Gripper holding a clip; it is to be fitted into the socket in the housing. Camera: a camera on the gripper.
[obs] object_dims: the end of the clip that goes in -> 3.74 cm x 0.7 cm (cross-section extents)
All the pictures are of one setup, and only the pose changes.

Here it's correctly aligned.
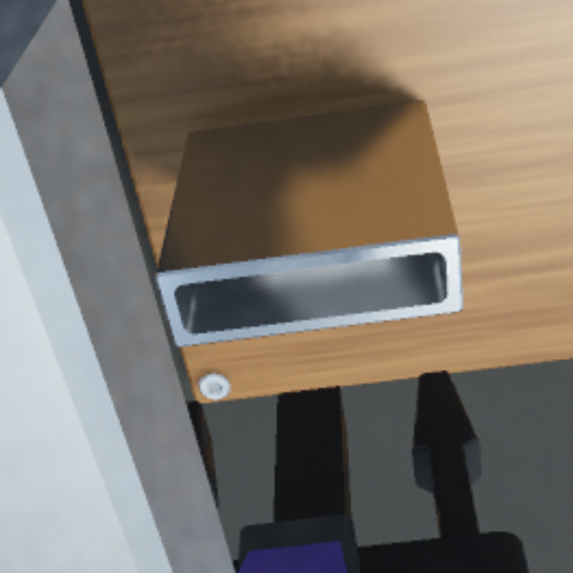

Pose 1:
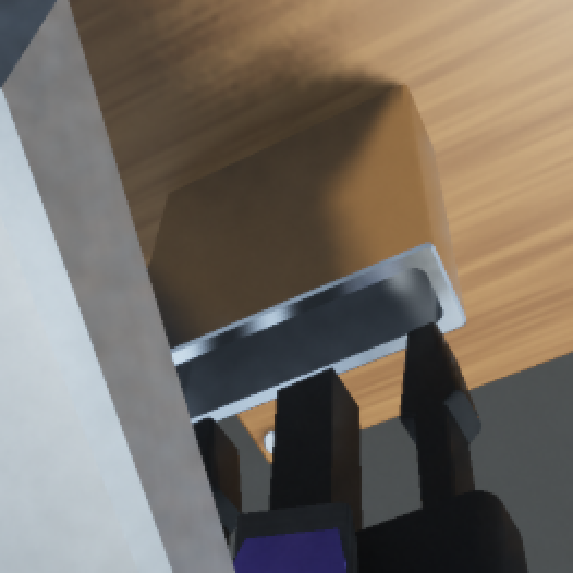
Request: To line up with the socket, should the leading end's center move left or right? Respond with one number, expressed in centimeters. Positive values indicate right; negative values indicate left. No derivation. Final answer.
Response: -0.37
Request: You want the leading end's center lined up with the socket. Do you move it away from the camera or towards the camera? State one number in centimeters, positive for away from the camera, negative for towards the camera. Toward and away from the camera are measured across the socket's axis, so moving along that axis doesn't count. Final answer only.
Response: -0.16
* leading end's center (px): (318, 396)

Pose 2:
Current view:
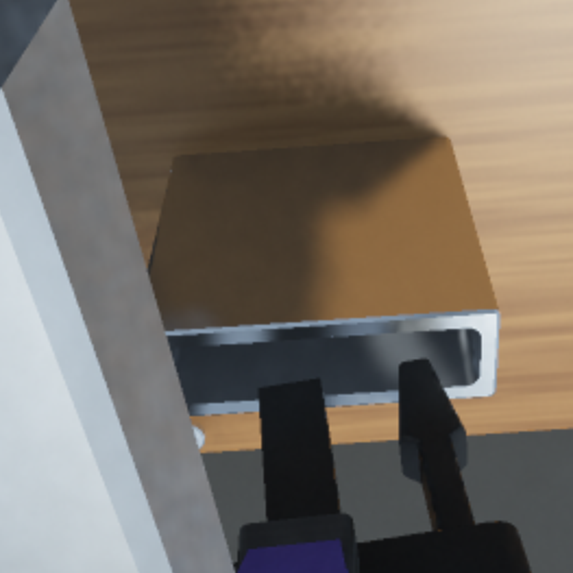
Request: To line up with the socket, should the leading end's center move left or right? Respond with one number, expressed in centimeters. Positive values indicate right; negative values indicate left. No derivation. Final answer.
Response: +0.30
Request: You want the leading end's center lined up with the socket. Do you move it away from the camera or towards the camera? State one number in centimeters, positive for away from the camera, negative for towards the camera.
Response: -0.42
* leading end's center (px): (293, 403)

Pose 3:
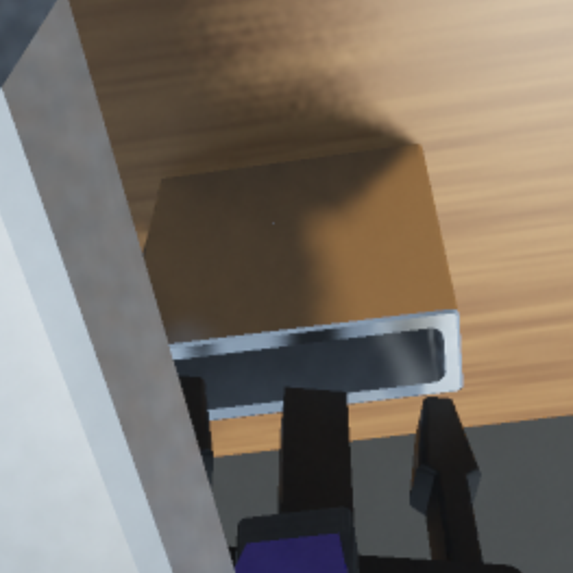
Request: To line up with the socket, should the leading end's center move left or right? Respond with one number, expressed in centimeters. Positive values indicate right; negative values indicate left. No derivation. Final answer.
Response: -0.25
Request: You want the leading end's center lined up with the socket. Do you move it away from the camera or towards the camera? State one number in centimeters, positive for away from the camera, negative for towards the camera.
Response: -0.03
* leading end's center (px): (313, 410)

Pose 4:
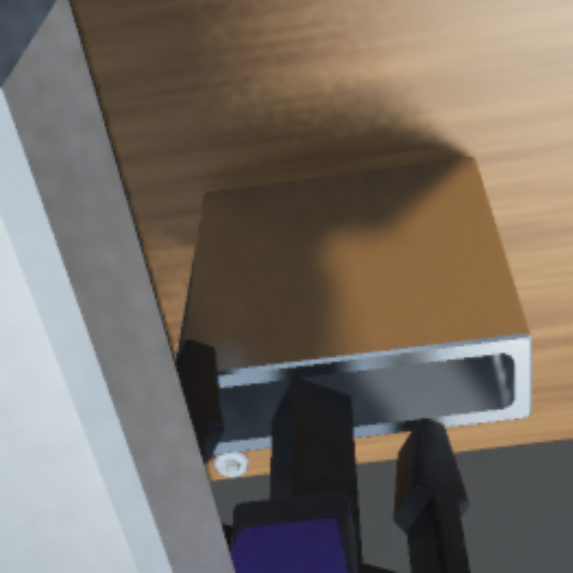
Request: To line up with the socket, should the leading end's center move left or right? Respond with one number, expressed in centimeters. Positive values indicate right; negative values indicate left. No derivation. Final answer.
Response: +0.54
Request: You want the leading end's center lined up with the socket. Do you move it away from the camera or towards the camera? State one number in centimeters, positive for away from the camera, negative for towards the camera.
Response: -0.02
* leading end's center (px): (311, 405)

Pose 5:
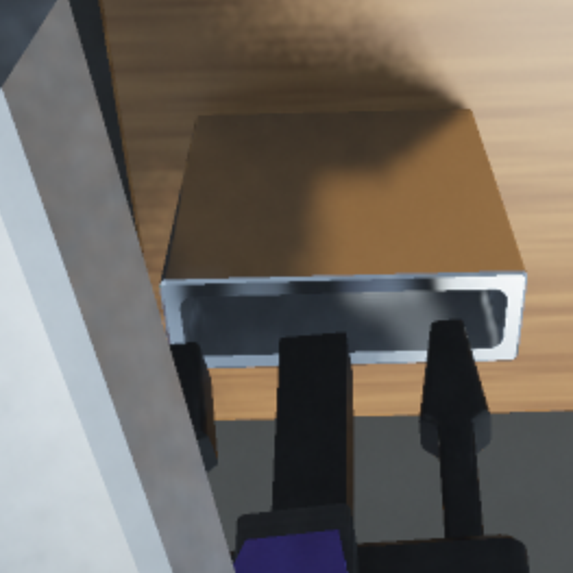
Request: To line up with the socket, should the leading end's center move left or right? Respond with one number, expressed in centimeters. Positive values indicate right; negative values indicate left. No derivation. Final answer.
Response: +0.33
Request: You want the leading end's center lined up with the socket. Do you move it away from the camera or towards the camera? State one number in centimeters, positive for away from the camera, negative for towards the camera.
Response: +0.01
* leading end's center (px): (317, 352)
